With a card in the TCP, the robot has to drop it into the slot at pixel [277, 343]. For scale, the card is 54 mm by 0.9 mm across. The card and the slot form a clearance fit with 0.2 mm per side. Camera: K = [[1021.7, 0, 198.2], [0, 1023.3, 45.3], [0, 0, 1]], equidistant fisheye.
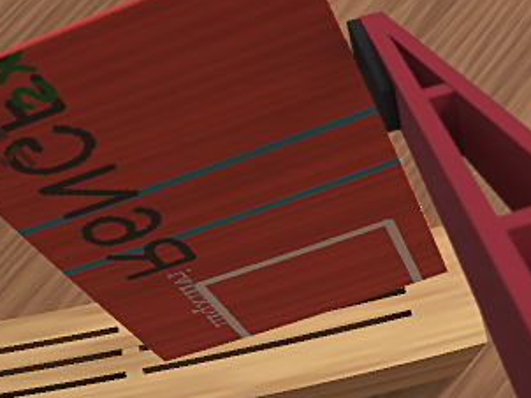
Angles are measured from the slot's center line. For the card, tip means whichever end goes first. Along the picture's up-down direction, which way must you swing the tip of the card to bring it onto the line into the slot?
Upward
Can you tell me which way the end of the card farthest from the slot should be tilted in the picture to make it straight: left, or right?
Right
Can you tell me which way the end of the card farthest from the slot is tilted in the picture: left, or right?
Left
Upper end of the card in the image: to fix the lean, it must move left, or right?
right
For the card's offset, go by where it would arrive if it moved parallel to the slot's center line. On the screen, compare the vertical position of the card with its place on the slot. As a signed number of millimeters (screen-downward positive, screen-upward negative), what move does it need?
+1.0 mm
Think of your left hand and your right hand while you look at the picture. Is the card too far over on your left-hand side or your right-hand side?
It's too far over on the right-hand side.
